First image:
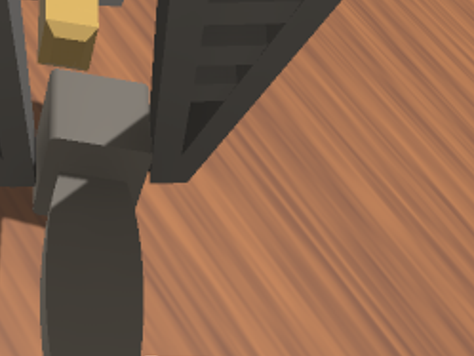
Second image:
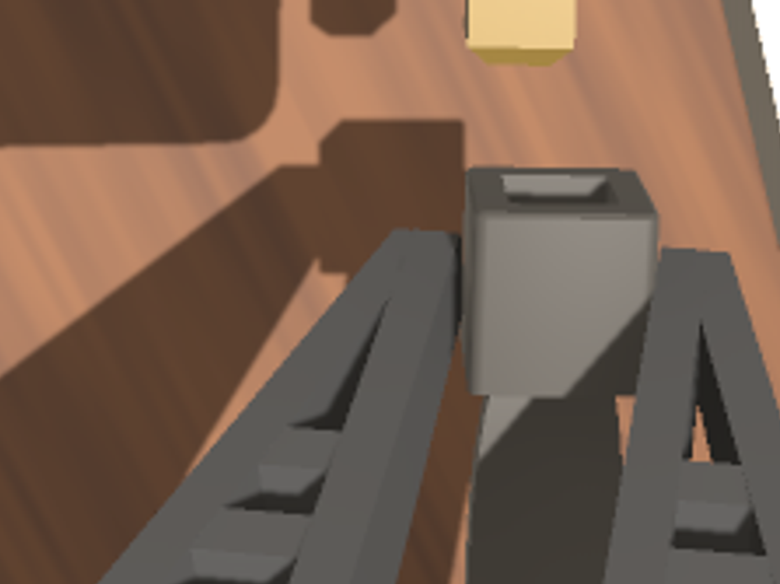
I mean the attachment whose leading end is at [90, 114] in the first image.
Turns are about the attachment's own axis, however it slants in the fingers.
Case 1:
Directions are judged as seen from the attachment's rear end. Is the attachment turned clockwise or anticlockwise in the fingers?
clockwise

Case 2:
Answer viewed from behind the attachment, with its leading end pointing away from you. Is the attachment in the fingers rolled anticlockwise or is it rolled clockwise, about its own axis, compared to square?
clockwise

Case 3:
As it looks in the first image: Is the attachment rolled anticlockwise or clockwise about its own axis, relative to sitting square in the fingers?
clockwise
